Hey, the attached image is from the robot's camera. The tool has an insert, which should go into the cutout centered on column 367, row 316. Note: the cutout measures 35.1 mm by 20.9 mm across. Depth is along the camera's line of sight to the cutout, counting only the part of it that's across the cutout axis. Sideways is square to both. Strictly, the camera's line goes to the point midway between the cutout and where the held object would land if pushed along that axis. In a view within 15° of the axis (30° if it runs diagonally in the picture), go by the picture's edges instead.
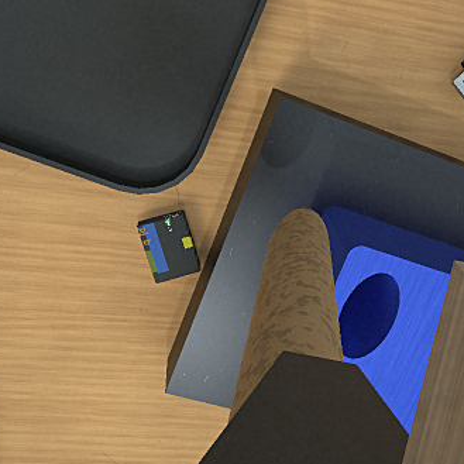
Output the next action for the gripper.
Swing the insert's tail end 6° right and 10° away from the camera, pivoting on its tip. Turn it 10° clockwise, as seen from its tail end. Shift the insert 13.3 mm right and 36.0 mm away from the camera. Then slide it straight in.
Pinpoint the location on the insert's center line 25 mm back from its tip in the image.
(295, 282)
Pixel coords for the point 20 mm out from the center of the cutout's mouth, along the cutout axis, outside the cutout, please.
(383, 344)
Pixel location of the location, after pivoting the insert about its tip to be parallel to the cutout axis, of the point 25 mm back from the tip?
(309, 290)
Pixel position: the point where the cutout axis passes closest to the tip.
(372, 325)
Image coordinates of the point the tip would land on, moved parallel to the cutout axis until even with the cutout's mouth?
(293, 250)
